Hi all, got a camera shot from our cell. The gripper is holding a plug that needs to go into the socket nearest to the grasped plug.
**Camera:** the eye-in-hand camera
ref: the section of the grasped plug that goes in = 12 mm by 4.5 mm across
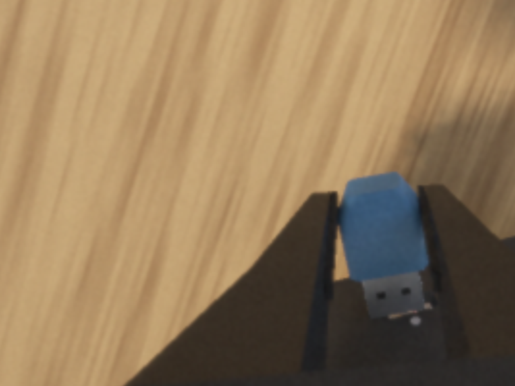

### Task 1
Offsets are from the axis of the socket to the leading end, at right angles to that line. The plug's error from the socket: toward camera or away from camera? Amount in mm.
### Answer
Toward camera, 2 mm.

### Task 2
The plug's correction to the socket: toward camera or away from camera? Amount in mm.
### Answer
Away from camera, 2 mm.

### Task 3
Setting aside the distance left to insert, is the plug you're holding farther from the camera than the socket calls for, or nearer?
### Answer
Nearer

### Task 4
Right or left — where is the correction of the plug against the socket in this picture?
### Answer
Right

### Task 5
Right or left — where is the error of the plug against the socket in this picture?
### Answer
Left

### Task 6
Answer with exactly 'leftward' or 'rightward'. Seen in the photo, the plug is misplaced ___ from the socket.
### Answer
leftward

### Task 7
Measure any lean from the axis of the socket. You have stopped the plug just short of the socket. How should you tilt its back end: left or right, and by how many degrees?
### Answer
Right, 5°

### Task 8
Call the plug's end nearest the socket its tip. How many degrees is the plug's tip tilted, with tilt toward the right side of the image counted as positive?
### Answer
5°

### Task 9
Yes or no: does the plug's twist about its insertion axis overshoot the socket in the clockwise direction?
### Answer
Yes

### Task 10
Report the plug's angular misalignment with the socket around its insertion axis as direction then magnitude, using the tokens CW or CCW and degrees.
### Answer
CW 12

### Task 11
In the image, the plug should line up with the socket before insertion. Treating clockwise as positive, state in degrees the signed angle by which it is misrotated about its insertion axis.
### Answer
+12°
